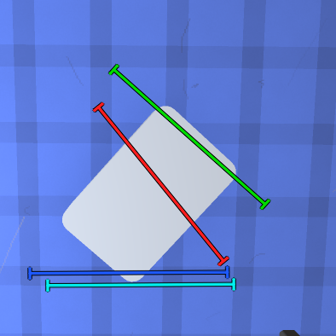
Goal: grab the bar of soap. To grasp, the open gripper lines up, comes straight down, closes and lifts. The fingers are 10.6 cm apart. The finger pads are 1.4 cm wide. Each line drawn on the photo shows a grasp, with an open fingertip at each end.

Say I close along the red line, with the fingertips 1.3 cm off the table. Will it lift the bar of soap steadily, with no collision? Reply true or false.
true
